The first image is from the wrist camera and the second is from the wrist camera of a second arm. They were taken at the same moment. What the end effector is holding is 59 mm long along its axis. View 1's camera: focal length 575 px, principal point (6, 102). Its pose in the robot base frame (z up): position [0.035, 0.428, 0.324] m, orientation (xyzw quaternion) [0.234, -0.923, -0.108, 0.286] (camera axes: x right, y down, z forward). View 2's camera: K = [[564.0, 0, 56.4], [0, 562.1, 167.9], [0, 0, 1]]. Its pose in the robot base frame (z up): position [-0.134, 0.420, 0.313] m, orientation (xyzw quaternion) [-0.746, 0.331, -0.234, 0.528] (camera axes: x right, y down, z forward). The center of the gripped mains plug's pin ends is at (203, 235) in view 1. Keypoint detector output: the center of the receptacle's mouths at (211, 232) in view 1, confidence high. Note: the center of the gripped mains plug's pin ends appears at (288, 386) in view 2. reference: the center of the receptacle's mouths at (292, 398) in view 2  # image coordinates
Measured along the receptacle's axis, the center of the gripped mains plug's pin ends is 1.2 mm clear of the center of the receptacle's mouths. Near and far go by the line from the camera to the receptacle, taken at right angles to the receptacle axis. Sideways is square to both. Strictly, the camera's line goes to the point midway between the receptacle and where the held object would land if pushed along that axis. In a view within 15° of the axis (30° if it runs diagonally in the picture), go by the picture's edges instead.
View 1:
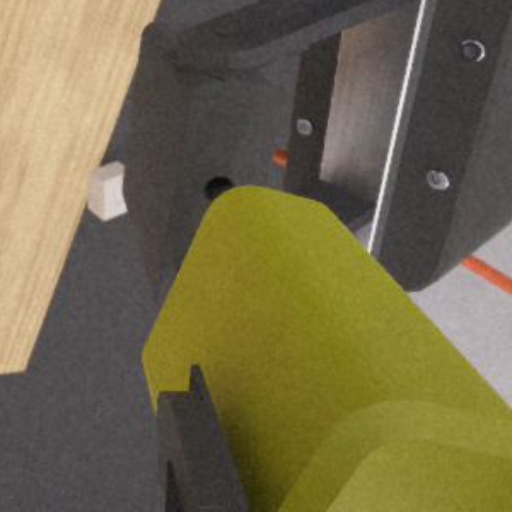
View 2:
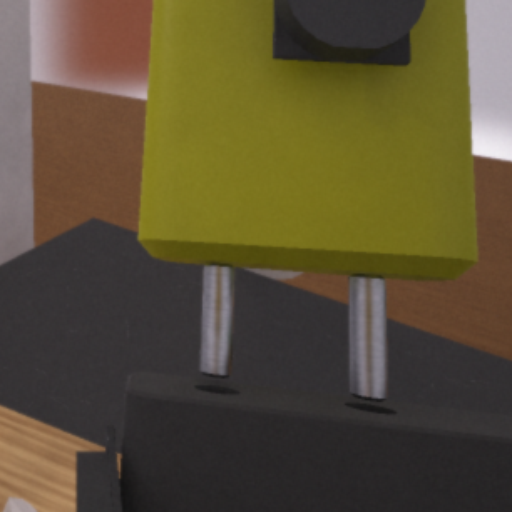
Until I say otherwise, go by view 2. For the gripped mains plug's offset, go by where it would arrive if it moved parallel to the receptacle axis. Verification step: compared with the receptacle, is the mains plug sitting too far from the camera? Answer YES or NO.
YES
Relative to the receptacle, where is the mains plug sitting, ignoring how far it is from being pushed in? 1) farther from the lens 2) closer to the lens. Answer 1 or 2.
1
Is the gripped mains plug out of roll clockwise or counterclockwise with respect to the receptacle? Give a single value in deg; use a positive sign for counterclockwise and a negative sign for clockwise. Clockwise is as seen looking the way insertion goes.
-13
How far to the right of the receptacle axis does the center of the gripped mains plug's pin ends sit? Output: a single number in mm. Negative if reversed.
-0.5
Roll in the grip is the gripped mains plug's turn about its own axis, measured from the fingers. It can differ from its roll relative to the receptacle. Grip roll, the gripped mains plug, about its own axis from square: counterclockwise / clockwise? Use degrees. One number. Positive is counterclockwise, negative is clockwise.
-17
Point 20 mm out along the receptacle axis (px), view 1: (247, 301)
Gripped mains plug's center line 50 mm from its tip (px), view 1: (328, 488)
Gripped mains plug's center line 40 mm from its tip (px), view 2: (292, 102)
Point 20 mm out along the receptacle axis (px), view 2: (293, 245)
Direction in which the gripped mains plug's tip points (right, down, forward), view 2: [-0.09, 0.98, -0.18]
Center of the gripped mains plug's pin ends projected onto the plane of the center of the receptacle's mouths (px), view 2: (288, 395)
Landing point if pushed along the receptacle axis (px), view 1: (201, 232)
